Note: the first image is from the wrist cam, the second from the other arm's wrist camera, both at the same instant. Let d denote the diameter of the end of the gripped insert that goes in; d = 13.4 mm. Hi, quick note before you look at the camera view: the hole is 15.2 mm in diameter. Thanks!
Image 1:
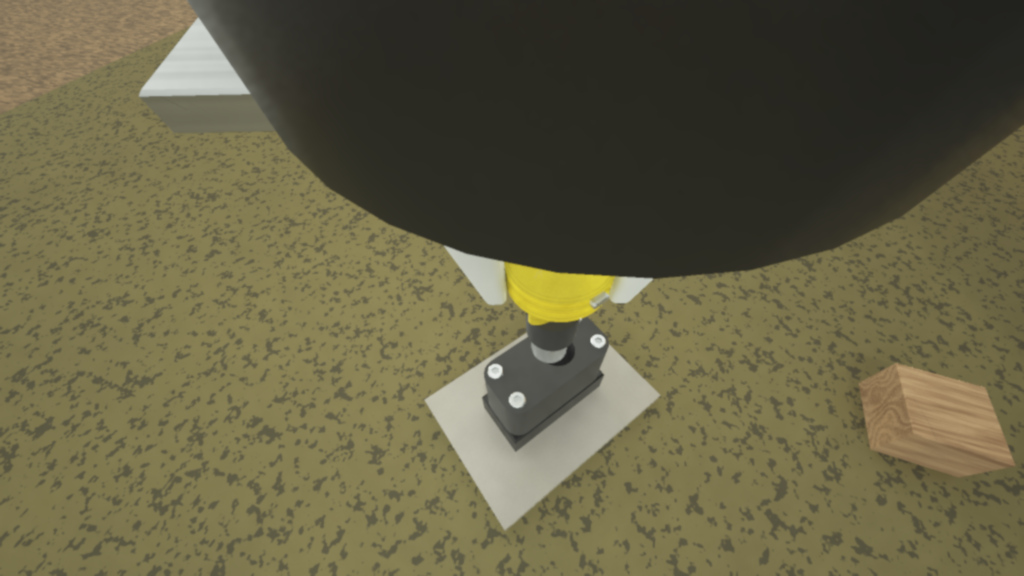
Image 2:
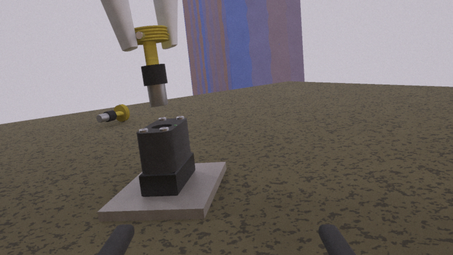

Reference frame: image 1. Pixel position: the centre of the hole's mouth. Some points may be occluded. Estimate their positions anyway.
(557, 349)

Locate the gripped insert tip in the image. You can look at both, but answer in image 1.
(549, 347)

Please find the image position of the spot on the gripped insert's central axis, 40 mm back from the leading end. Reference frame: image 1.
(556, 289)

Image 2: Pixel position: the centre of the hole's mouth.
(161, 126)

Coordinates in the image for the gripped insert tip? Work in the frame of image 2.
(159, 105)

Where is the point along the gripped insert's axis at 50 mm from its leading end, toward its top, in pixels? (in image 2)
(148, 38)

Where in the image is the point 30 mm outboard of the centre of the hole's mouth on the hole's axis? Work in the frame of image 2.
(156, 85)

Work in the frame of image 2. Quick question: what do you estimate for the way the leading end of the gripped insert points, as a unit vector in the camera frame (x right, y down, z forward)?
[0.13, 0.98, 0.14]

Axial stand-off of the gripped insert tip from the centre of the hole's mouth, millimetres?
14.3 mm

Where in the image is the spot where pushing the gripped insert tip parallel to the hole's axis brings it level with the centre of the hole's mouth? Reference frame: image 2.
(161, 124)

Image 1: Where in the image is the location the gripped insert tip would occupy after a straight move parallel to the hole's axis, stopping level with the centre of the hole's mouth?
(546, 363)

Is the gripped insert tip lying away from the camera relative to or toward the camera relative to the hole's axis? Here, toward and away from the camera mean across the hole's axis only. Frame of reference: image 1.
Toward

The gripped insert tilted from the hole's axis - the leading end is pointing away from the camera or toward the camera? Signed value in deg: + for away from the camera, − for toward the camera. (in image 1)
3.6

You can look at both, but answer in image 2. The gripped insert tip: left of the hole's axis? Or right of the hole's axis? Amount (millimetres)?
Right, 0.2 mm

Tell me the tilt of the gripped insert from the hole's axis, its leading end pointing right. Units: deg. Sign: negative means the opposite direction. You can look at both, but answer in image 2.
1.3

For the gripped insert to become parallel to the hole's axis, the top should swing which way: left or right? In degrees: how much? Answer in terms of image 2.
Right, 1.3°

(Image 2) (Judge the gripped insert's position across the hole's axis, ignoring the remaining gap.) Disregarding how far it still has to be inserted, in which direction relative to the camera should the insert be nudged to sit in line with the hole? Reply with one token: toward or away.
toward

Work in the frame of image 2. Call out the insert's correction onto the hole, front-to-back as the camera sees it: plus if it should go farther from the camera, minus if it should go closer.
-8.0 mm
